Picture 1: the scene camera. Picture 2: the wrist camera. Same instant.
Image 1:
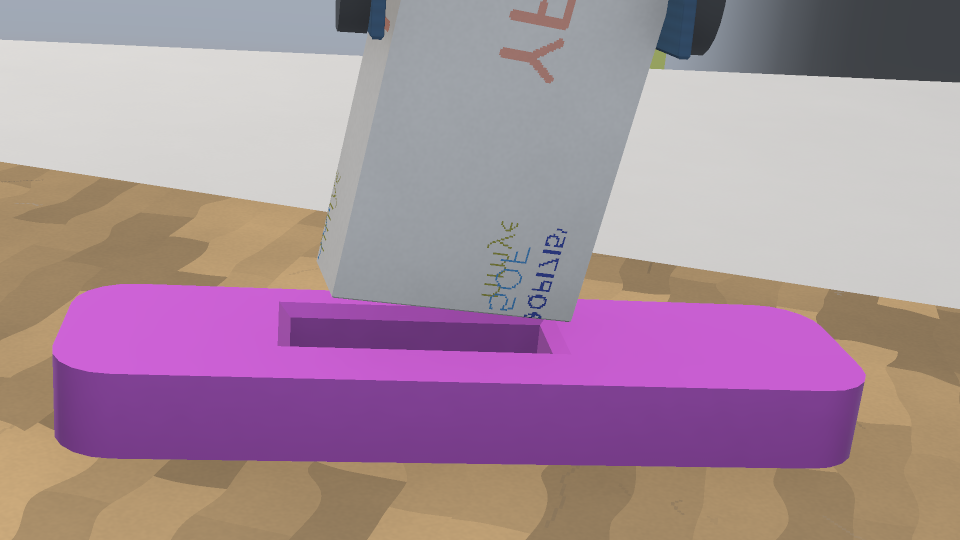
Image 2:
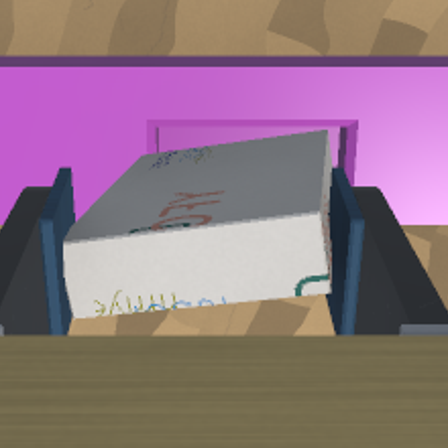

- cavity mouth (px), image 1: (421, 327)
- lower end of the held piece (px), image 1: (444, 293)
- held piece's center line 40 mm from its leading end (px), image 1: (506, 62)
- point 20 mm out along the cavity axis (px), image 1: (430, 213)
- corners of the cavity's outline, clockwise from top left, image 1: (290, 306), (541, 314), (557, 349), (290, 341)
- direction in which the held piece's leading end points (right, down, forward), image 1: [-0.25, 0.90, 0.36]
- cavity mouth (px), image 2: (251, 160)
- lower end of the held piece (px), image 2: (237, 170)
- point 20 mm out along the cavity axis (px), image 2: (256, 189)
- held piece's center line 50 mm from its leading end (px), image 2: (202, 243)
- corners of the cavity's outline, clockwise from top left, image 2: (155, 128), (348, 128), (344, 191), (156, 191)
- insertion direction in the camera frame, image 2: [0.00, -0.39, 0.92]
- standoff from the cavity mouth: 6.0 mm
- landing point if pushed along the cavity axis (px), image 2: (236, 162)
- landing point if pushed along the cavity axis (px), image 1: (441, 326)
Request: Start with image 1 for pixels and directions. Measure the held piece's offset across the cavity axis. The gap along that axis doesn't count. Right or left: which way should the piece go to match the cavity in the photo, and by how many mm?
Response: Left, 3.3 mm
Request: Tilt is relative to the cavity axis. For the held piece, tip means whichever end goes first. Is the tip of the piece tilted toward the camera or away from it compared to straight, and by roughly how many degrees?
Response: Away from the camera, 2°
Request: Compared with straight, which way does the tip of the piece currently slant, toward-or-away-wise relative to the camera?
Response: Away from the camera
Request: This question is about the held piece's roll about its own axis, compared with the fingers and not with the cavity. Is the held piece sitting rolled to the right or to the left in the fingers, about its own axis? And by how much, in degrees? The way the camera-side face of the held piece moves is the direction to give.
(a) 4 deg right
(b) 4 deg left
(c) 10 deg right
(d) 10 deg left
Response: c
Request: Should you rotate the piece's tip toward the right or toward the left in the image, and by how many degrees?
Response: Toward the right, 9°
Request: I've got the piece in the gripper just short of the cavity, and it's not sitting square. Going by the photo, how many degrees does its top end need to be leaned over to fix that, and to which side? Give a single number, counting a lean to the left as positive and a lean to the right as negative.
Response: 9°
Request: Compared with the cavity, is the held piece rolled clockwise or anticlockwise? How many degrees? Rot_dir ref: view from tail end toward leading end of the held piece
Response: anticlockwise, 10 deg
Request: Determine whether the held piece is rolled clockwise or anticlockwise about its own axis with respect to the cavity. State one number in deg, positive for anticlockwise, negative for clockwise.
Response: 10
